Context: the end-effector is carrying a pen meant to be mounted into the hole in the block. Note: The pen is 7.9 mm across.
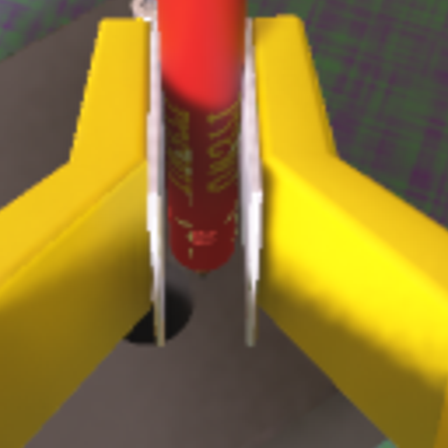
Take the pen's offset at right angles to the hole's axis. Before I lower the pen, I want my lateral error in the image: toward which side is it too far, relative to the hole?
The right.
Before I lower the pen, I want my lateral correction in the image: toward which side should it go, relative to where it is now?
The left.
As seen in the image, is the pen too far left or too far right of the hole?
Too far right
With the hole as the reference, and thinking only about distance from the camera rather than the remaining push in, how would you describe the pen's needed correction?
Closer to the camera
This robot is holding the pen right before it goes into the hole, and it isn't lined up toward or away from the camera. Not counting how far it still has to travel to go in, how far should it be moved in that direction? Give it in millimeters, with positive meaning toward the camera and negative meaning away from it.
+3 mm
